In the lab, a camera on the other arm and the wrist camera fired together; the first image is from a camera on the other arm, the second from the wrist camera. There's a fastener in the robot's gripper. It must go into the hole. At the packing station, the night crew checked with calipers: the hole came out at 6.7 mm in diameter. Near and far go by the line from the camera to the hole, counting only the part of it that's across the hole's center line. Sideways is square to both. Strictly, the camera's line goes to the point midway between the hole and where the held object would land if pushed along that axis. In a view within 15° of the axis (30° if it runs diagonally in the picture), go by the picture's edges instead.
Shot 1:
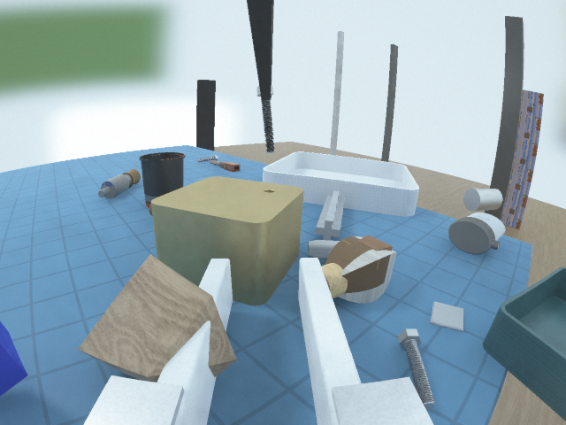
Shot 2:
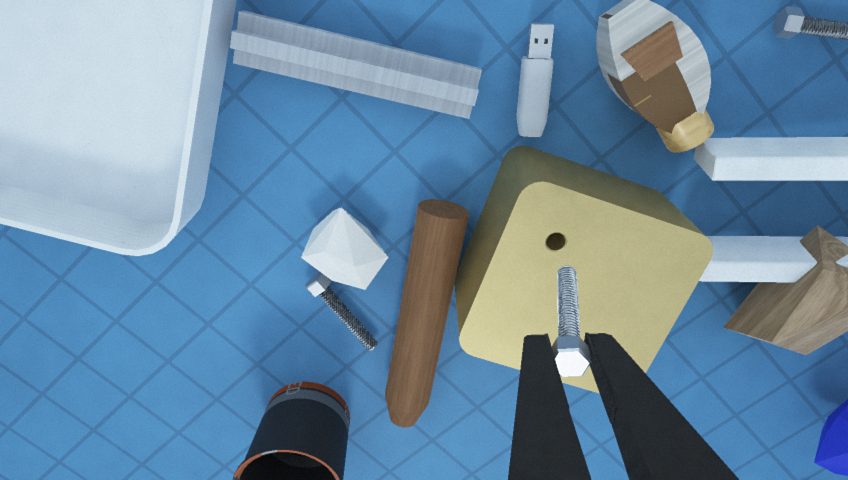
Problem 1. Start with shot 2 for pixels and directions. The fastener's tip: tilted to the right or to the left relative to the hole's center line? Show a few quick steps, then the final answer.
Tip at (566, 272)
30 mm back along its center line: (569, 335)
If it were straight, that would be at (589, 322)
The difference has a component of 23.7 px to the left
At about 3.77 px/mm, that's 23.7 / 3.77 = 6.3 mm
Its back end leans asin(6.3 / 30) = 12° that way, so its tip points to the right
So: right

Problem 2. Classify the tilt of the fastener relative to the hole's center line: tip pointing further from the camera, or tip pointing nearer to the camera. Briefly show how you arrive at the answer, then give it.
Tip at (566, 272)
30 mm back along its center line: (569, 335)
If it were straight, that would be at (589, 322)
The difference has a component of 5.4 px further from the camera
At about 3.17 px/mm, that's 5.4 / 3.17 = 1.7 mm
Its back end leans asin(1.7 / 30) = 3° that way, so its tip points nearer to the camera
So: nearer
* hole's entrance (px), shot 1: (269, 190)
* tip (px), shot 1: (270, 153)
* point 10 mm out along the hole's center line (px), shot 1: (270, 175)
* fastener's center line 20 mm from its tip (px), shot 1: (267, 120)
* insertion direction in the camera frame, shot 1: [-0.05, 0.94, 0.34]
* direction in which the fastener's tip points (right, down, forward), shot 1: [0.09, 0.98, 0.18]
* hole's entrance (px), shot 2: (556, 242)
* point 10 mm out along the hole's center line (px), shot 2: (561, 254)
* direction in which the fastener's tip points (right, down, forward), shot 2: [0.17, -0.52, 0.84]
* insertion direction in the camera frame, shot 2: [0.00, -0.40, 0.92]
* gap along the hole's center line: 23.4 mm
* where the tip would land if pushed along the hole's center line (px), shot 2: (553, 242)
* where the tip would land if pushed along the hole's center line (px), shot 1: (269, 190)

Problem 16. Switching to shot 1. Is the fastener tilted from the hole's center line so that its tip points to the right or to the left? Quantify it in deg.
8° right

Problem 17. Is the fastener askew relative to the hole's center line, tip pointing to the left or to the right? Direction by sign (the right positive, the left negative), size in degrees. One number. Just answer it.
8
